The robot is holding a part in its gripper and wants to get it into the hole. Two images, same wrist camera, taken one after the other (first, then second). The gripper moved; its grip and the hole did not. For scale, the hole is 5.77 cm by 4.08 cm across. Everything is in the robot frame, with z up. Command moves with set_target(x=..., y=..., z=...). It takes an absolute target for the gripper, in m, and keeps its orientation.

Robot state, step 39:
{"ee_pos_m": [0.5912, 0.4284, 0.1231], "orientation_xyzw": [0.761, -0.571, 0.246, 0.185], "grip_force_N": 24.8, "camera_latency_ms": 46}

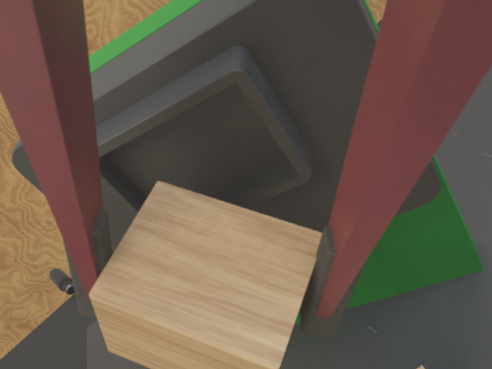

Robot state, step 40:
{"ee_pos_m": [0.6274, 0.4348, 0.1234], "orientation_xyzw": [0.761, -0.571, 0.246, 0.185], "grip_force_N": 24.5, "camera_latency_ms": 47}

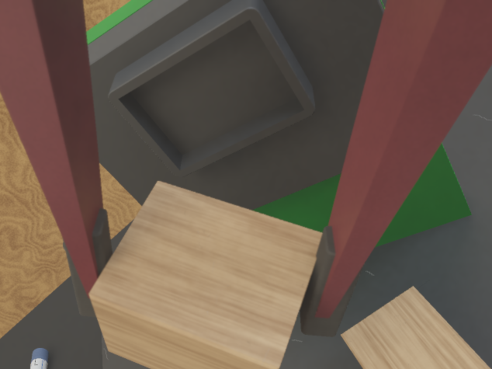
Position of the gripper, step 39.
[0.5912, 0.4284, 0.1231]
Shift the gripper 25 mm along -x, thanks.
set_target(x=0.6024, y=0.4348, z=0.1234)
